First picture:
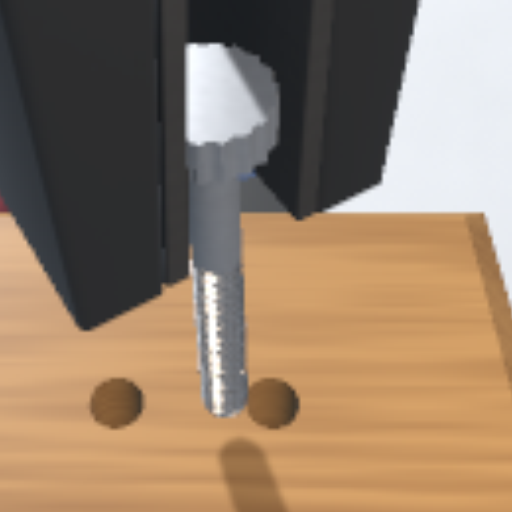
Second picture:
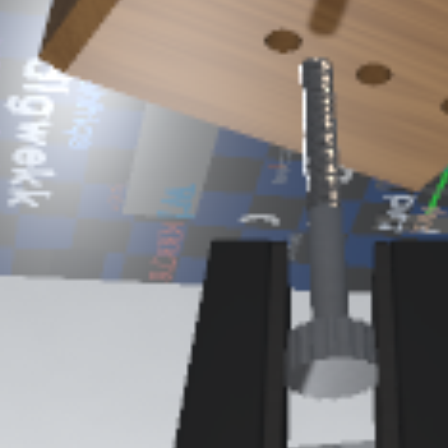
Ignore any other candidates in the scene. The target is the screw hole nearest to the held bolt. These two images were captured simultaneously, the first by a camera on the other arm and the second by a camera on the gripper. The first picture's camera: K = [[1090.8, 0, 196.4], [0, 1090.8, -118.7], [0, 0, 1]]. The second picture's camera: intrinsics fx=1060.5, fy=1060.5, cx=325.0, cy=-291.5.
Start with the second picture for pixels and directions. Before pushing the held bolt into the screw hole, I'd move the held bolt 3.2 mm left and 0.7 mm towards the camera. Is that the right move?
Not yet. Tilt the held bolt's tail end 3.2 degrees left, pivoting on its tip. Then make that move, and slide it straight in.
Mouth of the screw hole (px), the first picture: (272, 402)
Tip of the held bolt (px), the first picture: (224, 396)
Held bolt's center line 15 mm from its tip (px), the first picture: (215, 242)
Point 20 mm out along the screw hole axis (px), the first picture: (285, 188)
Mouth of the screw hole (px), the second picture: (283, 41)
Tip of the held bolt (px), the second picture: (316, 65)
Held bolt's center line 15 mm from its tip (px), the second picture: (325, 222)
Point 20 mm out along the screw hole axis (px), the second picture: (275, 253)
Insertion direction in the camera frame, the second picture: [0.00, -0.59, 0.81]
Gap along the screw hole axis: 2.1 mm
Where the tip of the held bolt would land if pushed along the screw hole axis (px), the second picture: (316, 46)
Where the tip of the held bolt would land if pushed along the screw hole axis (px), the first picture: (224, 415)
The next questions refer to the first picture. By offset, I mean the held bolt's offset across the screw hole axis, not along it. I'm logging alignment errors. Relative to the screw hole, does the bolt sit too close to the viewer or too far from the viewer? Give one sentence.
It sits too close to the viewer.
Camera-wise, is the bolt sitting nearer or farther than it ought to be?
nearer
